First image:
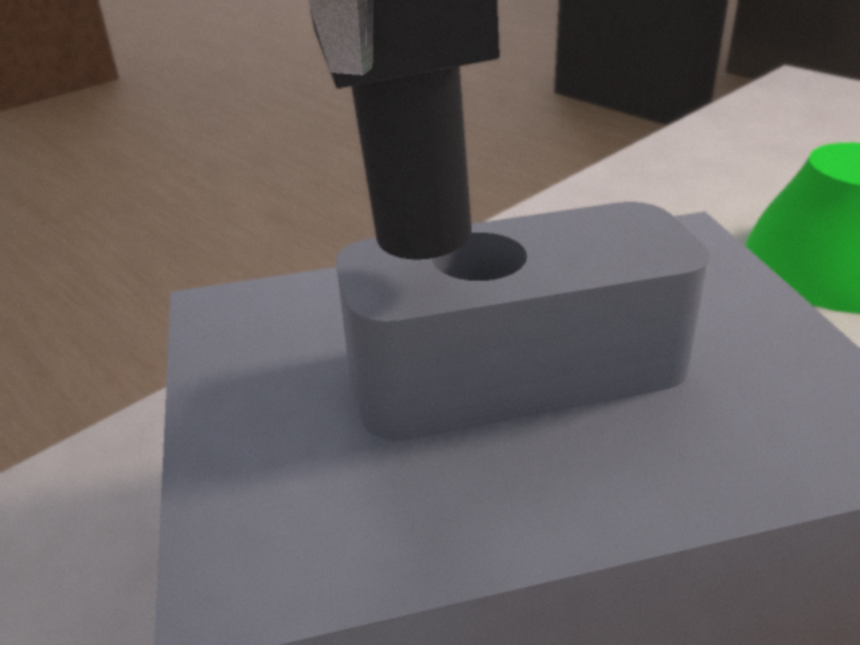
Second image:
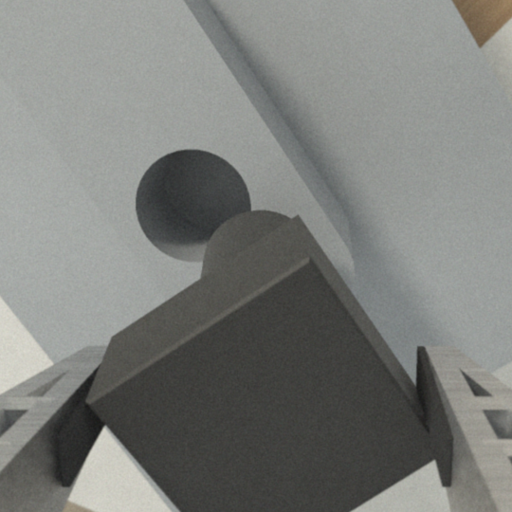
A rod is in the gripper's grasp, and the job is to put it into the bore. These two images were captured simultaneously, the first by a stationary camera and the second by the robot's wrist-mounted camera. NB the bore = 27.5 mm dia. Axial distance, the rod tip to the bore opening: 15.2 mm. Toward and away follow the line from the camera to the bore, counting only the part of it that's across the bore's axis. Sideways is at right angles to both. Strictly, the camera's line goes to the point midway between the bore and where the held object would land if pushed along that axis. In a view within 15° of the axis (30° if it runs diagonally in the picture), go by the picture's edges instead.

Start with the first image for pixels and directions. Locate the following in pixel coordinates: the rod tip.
(423, 231)
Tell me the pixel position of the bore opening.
(479, 255)
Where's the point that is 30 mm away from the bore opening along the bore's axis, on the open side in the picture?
(478, 157)
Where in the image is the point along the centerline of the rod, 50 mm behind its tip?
(401, 45)
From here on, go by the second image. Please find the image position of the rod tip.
(260, 265)
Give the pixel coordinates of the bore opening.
(193, 206)
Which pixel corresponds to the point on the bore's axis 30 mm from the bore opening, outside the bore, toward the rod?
(169, 238)
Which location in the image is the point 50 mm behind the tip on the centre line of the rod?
(267, 359)
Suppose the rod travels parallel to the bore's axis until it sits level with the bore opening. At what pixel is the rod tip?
(265, 247)
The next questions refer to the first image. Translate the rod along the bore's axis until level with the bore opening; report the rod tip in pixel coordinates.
(426, 280)
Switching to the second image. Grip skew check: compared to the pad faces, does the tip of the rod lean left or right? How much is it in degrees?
left, 5.6°
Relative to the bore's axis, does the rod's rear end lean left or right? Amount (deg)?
right, 5.7°
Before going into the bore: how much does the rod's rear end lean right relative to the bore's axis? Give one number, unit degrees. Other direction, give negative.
5.7
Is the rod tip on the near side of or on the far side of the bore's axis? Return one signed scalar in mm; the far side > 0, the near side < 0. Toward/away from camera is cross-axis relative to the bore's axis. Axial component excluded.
1.3
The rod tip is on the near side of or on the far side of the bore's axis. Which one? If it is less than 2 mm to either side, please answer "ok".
ok
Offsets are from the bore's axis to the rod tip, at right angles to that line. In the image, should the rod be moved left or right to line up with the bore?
Left
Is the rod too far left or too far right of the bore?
right
